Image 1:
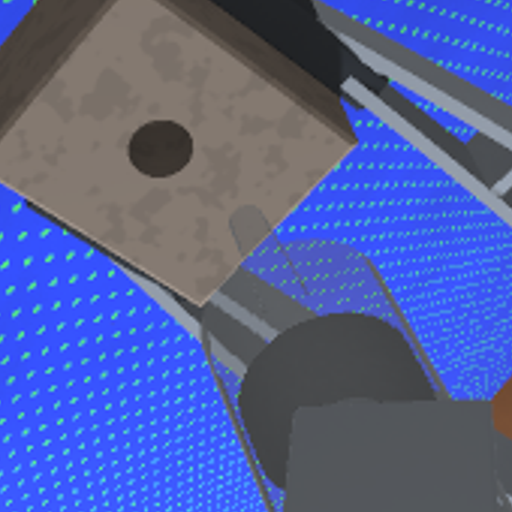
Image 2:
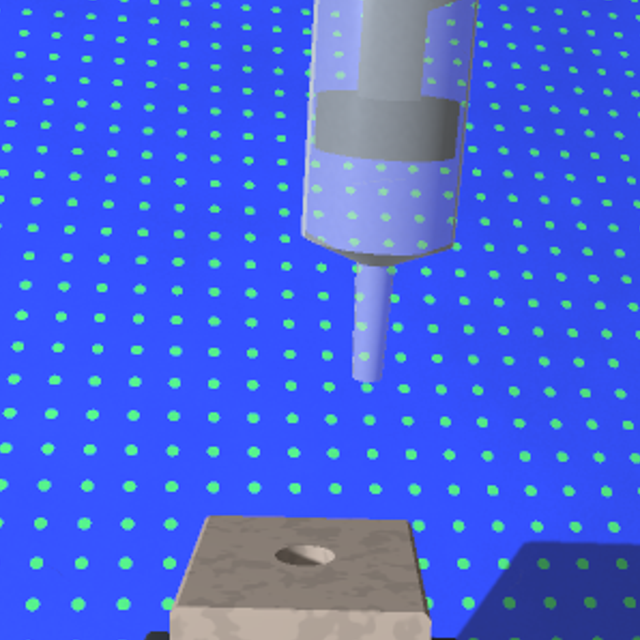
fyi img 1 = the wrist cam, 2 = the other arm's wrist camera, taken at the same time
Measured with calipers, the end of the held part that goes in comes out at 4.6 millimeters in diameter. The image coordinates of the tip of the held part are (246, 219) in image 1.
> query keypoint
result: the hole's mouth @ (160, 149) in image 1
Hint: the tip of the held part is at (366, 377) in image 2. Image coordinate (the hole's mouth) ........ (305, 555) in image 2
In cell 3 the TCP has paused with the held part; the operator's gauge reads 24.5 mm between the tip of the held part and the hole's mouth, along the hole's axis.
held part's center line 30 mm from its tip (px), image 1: (334, 401)
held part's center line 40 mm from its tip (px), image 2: (393, 41)
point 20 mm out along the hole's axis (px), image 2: (308, 406)
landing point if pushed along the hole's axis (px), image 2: (360, 565)
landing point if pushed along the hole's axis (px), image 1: (220, 119)
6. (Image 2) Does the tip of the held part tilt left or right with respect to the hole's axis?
left
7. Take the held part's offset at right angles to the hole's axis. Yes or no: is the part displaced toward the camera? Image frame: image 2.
Yes
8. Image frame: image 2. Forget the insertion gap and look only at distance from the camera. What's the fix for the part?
Move it away from the camera.
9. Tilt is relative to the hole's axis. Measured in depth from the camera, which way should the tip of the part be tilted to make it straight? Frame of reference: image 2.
Toward the camera
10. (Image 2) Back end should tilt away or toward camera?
away
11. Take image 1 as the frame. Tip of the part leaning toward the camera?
Yes
